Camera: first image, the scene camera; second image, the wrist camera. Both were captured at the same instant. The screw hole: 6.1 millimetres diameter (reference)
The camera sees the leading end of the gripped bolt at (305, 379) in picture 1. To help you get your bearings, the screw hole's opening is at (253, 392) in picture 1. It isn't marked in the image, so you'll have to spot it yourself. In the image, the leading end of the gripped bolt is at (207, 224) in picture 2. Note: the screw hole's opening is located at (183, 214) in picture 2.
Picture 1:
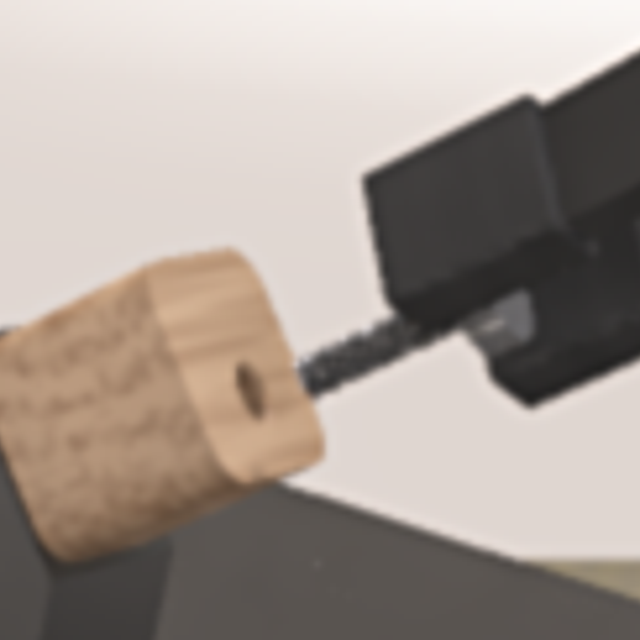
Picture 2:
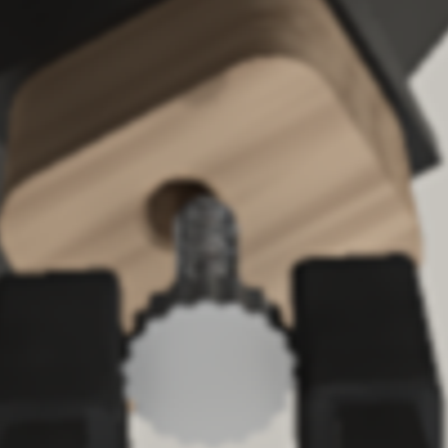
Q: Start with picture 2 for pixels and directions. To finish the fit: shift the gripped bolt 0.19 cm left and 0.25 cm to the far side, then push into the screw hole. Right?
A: Yes. It's already straight, so go ahead.
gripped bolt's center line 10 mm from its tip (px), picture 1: (397, 336)
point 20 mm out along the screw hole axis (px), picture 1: (434, 308)
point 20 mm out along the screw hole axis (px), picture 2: (186, 344)
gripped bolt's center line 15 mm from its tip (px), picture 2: (208, 327)
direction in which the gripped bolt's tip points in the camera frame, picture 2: [-0.06, -0.39, 0.92]
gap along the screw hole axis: 0.65 cm
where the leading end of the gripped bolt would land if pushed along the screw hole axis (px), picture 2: (205, 185)
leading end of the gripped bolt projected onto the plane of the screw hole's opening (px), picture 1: (248, 406)

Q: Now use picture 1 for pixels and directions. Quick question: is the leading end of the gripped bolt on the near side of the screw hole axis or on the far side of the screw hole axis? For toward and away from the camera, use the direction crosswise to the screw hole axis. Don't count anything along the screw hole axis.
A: near side
